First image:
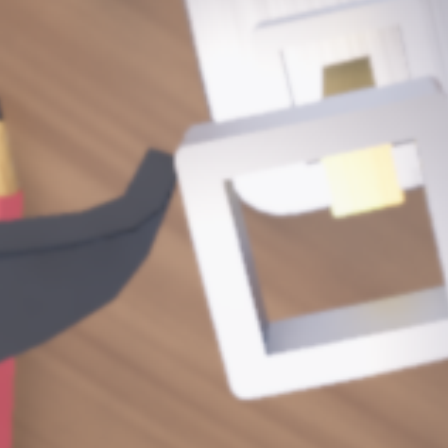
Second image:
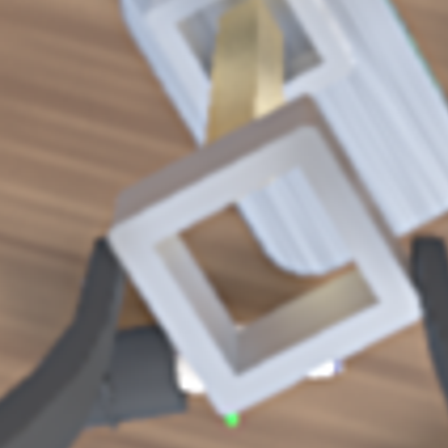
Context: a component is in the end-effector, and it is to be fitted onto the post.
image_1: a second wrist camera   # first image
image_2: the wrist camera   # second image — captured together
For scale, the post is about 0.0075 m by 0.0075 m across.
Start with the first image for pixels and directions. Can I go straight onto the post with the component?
Yes. It's lined up and straight, so slide it straight on.

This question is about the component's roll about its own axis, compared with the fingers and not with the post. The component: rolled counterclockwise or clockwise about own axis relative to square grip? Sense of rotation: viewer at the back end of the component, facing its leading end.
counterclockwise
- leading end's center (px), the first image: [338, 222]
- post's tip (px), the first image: [361, 176]
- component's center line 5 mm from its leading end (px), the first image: [338, 238]
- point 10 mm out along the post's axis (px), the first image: [364, 201]
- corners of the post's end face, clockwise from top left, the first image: [319, 150], [388, 135], [402, 200], [334, 215]
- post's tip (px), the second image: [244, 163]
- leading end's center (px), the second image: [266, 232]
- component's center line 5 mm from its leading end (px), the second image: [266, 254]
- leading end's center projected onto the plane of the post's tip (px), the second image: [266, 159]
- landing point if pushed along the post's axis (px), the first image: [336, 172]
